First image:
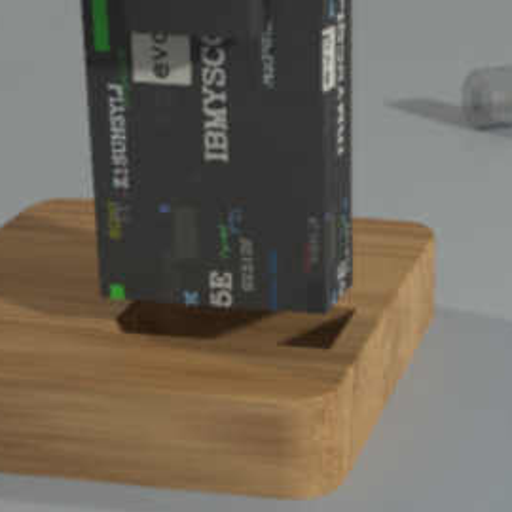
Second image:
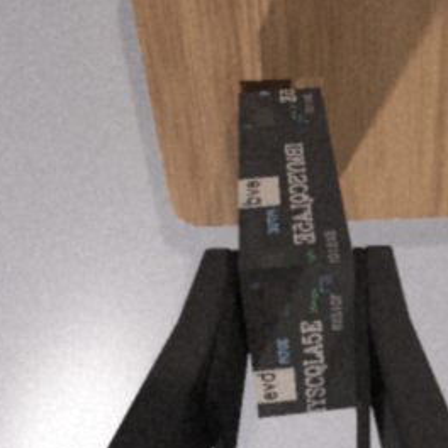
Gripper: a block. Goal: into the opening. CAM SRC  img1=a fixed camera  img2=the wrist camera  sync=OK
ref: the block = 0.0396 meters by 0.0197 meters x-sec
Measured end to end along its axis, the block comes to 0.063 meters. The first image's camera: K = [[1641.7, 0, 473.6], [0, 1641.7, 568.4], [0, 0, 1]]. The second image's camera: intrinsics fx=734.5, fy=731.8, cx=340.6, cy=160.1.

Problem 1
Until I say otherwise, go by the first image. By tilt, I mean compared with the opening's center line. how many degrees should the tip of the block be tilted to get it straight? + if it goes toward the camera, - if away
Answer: -4°
